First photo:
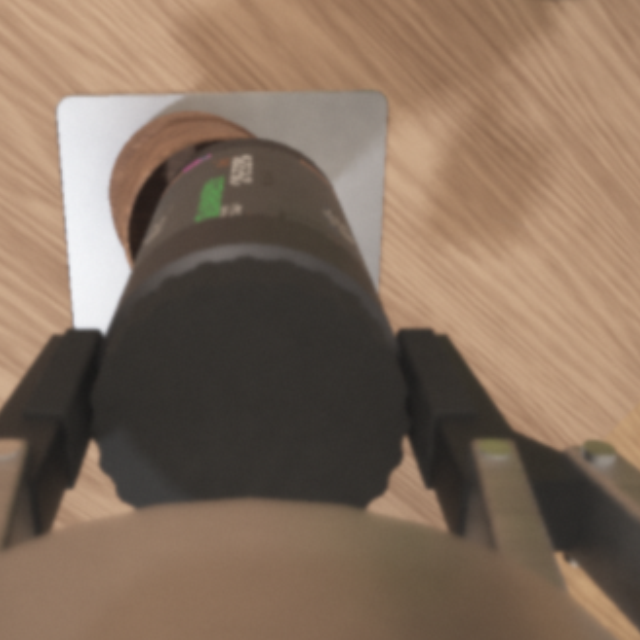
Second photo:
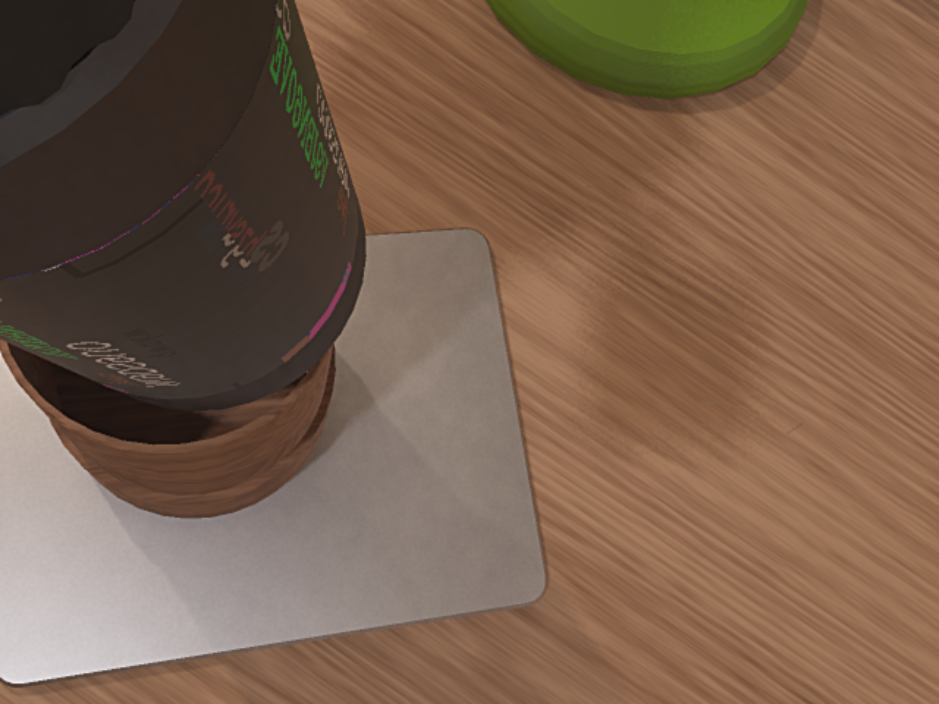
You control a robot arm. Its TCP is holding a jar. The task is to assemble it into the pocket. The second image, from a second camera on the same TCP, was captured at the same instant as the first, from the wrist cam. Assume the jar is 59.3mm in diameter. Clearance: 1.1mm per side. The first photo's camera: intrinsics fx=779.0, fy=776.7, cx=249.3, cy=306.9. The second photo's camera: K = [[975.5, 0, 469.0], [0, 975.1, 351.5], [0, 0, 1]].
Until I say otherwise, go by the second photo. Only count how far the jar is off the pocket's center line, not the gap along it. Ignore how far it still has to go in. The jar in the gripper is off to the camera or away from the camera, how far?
Away from the camera, 2 mm.

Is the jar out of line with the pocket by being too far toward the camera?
No

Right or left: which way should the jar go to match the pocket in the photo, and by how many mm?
Left, 8 mm

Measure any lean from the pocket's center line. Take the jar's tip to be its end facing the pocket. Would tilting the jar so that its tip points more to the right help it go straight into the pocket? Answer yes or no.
no

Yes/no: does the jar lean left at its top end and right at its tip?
yes

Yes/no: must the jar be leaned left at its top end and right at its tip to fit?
no

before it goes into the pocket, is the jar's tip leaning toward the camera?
no

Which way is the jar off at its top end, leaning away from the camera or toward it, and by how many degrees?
Toward the camera, 3°
